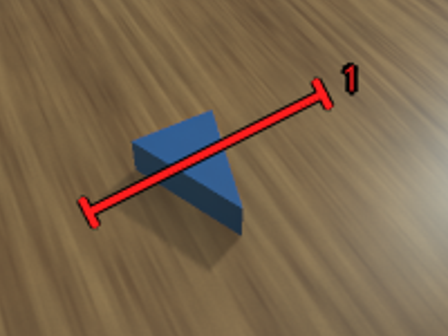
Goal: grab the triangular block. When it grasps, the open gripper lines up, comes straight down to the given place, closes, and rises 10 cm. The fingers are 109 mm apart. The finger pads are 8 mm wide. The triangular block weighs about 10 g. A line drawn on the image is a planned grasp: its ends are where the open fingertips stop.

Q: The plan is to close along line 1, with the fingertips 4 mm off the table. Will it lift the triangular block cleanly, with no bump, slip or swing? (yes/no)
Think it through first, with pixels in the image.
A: Open fingertips: (88, 212) and (322, 94)
Way in: clear.
The fingers overlap it by 10 mm from their tips.
Width at the pads: 31 mm
Once gripped, the pads press on it head-on.
Weight: about 10 g
Center of mass: (194, 165), 6 mm horizontally from the middle of where it's gripped
The pads can hold that.
Answer: yes
